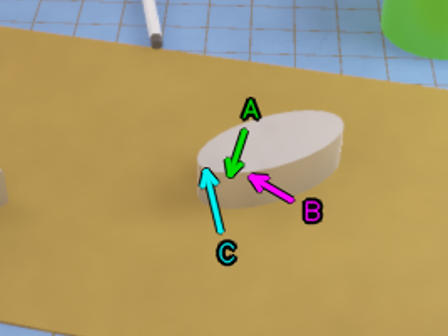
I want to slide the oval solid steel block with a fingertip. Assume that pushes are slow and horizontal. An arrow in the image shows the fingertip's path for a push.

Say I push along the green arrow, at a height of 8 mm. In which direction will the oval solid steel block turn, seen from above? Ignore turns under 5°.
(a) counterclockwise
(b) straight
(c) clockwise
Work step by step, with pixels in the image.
The push goes from [244, 131] to [230, 174].
In the image, it goes mostly down.
The center of mass is at [270, 158]. Projected to the push's height, it's at [270, 166].
The push's line passes left of the center of mass.
Pushing down, left of the center of mass, turns it counterclockwise.
Answer: a
